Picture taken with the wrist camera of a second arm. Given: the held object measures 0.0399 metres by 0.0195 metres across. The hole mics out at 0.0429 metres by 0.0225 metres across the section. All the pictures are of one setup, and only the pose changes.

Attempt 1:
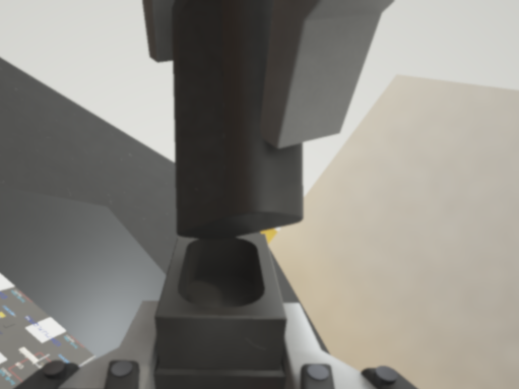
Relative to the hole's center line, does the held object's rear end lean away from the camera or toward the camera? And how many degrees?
away, 30.8 degrees
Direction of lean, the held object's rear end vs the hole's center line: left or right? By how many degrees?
left, 2.4 degrees
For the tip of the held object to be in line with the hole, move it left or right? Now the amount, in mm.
left, 3 mm
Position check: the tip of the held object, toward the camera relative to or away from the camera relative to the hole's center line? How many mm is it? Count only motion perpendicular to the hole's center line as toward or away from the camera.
toward, 1 mm
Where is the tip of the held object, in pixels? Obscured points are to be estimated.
[233, 228]
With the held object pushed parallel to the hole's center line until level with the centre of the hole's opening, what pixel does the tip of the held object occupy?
[232, 267]

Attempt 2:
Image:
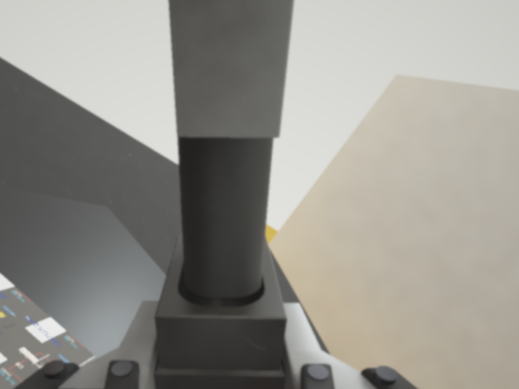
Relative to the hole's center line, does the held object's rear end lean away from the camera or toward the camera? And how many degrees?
toward, 0.1 degrees
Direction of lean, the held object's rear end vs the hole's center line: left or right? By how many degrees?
left, 0.1 degrees
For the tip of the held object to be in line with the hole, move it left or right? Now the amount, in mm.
0 mm
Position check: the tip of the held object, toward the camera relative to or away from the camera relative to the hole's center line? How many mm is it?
0 mm
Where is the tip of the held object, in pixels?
[223, 260]
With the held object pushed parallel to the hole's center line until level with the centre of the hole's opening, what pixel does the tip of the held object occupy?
[223, 266]

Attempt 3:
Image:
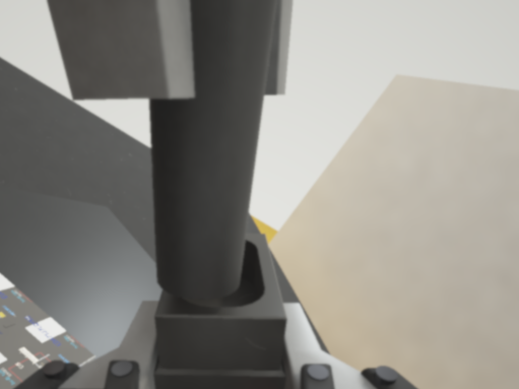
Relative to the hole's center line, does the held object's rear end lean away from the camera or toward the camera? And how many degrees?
toward, 5.0 degrees
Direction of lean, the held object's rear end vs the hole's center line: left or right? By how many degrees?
right, 3.4 degrees
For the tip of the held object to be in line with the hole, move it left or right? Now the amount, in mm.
right, 6 mm
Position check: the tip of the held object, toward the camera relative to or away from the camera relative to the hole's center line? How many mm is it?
toward, 6 mm
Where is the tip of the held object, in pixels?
[199, 253]
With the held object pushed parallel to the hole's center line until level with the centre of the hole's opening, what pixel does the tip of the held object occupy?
[199, 275]

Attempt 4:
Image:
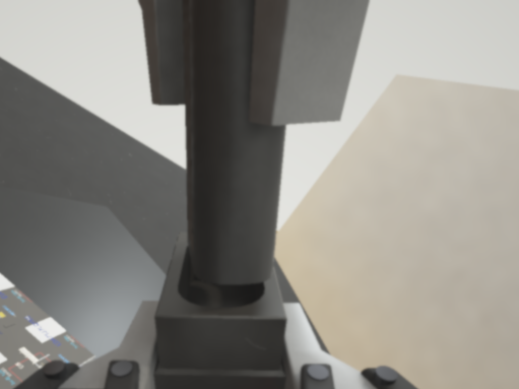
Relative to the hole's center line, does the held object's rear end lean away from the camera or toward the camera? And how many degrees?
away, 6.9 degrees
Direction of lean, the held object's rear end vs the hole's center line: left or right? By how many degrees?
right, 0.3 degrees
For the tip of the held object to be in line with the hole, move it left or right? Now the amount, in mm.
left, 1 mm
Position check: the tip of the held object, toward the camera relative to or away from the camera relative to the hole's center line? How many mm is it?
toward, 1 mm
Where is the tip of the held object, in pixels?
[225, 257]
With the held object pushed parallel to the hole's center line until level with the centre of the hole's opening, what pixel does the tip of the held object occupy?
[225, 267]

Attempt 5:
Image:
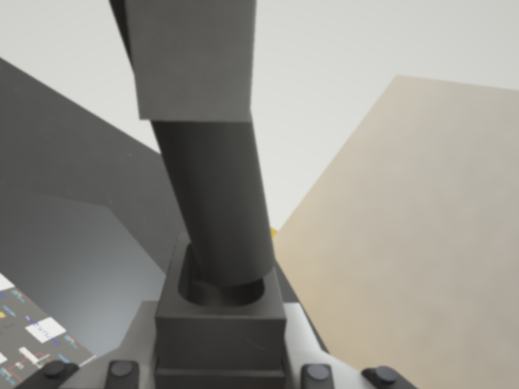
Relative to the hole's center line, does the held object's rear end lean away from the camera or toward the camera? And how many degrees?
toward, 8.1 degrees
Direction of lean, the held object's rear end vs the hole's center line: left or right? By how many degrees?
left, 14.1 degrees
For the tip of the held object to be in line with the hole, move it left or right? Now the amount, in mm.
left, 4 mm
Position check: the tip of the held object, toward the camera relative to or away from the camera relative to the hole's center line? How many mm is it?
away, 4 mm
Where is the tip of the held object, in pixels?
[237, 242]
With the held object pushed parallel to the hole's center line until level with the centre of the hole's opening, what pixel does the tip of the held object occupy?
[236, 260]
